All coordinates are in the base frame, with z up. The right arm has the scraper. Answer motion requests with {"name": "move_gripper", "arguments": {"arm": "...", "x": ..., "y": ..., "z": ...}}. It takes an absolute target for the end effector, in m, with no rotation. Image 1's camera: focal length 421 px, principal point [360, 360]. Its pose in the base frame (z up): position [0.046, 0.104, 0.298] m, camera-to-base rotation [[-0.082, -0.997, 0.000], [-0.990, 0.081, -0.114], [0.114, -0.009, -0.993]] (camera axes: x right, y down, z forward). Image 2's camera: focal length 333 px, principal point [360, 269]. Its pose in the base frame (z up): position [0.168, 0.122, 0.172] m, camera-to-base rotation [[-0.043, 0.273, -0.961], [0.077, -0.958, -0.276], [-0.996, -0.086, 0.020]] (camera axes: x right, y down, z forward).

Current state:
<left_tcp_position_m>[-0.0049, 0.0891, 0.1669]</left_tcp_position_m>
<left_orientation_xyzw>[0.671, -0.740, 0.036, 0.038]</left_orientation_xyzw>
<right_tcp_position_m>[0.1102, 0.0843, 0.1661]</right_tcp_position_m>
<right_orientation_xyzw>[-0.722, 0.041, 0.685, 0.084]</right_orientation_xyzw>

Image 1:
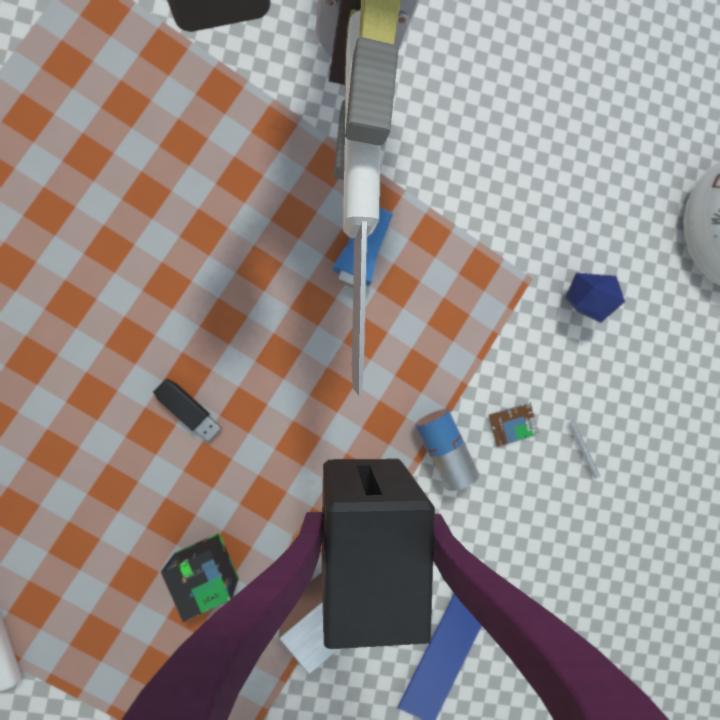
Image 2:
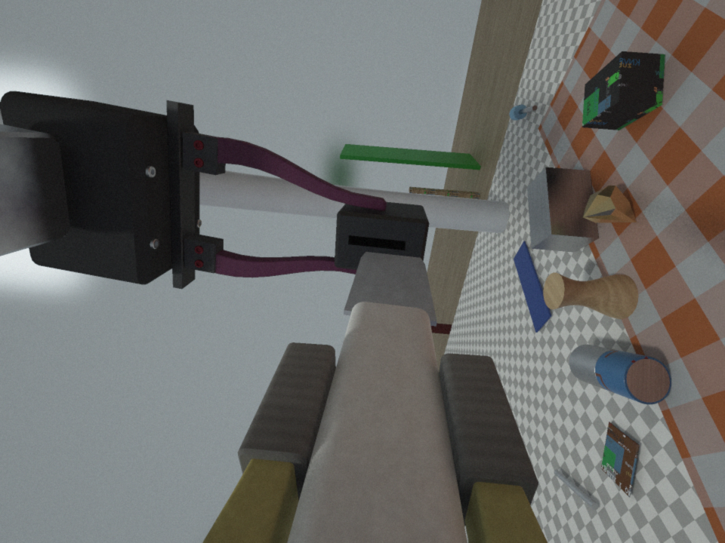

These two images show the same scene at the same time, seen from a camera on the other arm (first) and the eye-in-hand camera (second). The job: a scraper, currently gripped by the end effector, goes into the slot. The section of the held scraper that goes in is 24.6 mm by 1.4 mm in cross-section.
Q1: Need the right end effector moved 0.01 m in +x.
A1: {"name": "move_gripper", "arguments": {"arm": "right", "x": 0.1202, "y": 0.0843, "z": 0.1661}}
